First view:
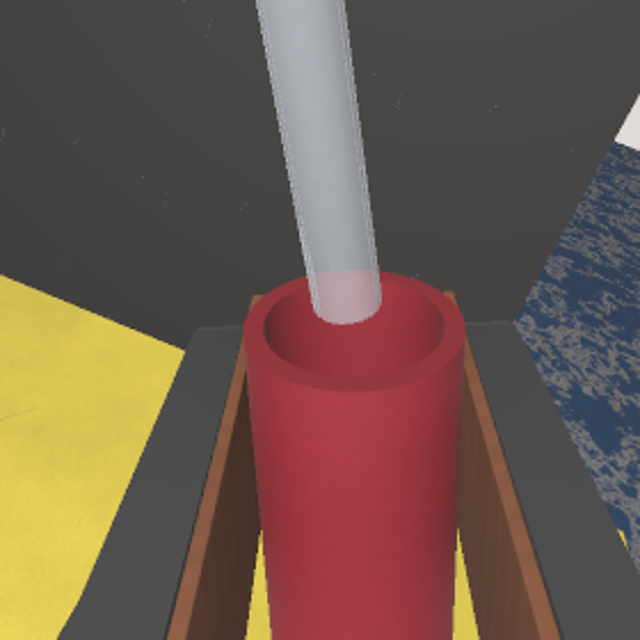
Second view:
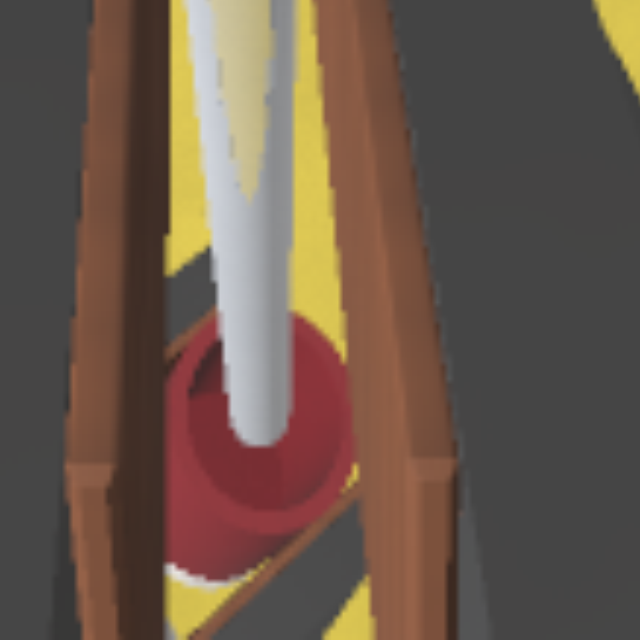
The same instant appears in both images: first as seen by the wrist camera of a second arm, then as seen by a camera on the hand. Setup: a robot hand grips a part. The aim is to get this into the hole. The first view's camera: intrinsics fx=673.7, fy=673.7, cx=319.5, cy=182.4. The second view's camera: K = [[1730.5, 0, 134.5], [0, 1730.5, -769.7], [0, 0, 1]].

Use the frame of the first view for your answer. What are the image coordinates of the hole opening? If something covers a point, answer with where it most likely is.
(353, 321)
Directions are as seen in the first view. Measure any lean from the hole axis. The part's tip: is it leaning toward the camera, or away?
away
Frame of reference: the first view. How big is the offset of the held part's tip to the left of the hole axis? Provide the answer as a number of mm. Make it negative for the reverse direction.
0.4
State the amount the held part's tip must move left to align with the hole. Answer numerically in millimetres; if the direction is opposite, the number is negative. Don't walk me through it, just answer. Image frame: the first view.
-0.4
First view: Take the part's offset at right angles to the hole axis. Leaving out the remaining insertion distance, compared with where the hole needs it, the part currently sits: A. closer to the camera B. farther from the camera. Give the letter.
A
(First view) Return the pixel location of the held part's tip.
(347, 301)
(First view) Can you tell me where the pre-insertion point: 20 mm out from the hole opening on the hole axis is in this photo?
(345, 40)
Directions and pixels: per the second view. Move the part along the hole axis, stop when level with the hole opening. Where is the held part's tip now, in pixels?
(255, 416)
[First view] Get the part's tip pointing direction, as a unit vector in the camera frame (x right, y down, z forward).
[0.14, 0.88, 0.46]
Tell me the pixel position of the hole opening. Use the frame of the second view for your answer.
(265, 414)
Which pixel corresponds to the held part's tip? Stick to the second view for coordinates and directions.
(259, 411)
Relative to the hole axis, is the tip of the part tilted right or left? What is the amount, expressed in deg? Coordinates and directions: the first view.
6° right
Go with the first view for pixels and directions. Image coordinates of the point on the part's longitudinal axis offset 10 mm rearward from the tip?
(327, 174)
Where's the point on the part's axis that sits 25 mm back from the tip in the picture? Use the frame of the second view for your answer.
(256, 340)
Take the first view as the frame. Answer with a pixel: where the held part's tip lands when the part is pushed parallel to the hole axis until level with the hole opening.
(348, 327)
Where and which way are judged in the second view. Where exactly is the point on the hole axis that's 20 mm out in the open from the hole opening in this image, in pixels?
(307, 362)
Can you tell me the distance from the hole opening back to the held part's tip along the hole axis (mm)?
2.1
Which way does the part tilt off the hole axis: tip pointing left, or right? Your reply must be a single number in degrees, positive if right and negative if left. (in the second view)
9
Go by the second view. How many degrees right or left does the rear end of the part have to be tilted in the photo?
9° right.
